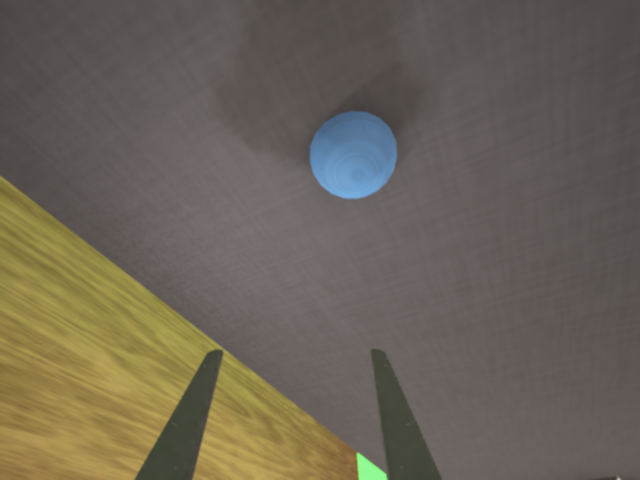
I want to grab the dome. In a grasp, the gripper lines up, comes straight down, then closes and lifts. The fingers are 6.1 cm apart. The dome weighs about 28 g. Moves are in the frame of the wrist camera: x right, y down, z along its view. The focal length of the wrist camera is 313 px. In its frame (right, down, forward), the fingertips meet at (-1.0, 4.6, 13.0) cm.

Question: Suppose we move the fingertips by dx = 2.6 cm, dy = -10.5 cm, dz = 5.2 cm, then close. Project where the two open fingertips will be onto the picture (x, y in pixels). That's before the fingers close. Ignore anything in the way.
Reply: (295, 139) and (400, 138)

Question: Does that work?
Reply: No.

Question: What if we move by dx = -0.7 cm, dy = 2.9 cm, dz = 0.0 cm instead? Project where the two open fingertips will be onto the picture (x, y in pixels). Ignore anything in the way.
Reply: (207, 420) and (354, 420)

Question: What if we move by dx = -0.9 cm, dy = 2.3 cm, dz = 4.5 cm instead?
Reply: (231, 364) and (341, 364)
